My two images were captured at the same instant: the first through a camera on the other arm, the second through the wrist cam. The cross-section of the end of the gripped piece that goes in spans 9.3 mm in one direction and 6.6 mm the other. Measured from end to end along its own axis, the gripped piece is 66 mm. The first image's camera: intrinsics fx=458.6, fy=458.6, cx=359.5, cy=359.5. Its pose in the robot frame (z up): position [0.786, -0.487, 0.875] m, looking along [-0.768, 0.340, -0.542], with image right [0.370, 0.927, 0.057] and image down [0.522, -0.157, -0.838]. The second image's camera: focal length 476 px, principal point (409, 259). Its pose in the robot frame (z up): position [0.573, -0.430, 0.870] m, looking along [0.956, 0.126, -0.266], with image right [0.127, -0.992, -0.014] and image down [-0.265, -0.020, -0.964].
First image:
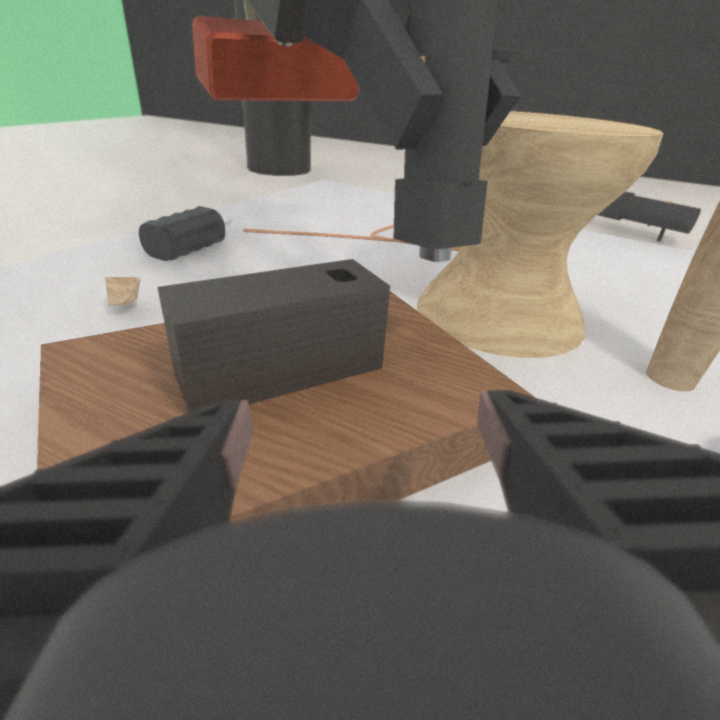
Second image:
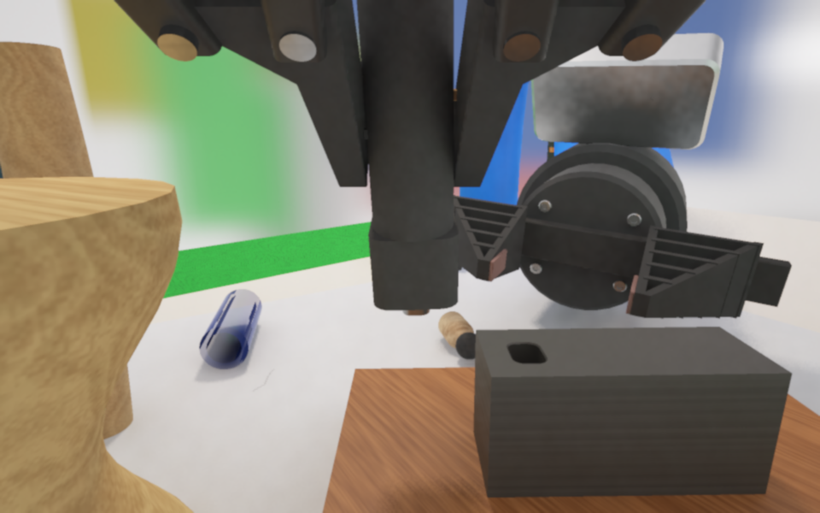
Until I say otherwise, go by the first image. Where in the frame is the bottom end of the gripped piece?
(434, 258)

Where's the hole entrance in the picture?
(341, 274)

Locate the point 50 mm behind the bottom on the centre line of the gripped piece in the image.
(449, 51)

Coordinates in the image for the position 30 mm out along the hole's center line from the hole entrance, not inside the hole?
(345, 164)

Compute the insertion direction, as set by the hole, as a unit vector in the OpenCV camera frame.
[-0.06, 0.84, 0.54]

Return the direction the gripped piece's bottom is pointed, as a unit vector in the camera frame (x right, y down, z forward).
[0.00, 0.91, 0.42]

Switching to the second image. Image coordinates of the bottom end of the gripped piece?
(416, 306)

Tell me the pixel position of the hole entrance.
(526, 352)

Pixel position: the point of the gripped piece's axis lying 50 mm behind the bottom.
(408, 80)

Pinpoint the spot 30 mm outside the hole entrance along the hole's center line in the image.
(534, 213)

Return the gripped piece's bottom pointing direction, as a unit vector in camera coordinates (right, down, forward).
[0.04, 0.91, 0.41]

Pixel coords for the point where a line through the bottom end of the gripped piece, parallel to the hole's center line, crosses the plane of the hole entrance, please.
(416, 330)

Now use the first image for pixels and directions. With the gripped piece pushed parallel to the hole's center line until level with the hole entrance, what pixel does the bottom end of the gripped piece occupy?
(431, 278)

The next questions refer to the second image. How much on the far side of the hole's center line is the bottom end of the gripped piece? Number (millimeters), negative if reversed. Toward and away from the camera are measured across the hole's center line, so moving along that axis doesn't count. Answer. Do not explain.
9.3

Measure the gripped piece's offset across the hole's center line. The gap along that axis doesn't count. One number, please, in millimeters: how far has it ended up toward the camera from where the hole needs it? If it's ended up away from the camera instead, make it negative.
-9.3 mm

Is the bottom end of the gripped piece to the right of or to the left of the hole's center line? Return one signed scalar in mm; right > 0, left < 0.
-24.8

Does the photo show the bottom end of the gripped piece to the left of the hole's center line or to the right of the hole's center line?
left

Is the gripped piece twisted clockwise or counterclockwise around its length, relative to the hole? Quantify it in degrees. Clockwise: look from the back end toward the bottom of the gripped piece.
0°

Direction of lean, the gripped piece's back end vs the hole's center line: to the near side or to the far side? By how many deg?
near side, 9°

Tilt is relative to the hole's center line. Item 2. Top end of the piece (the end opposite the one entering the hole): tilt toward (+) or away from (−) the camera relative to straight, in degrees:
9°
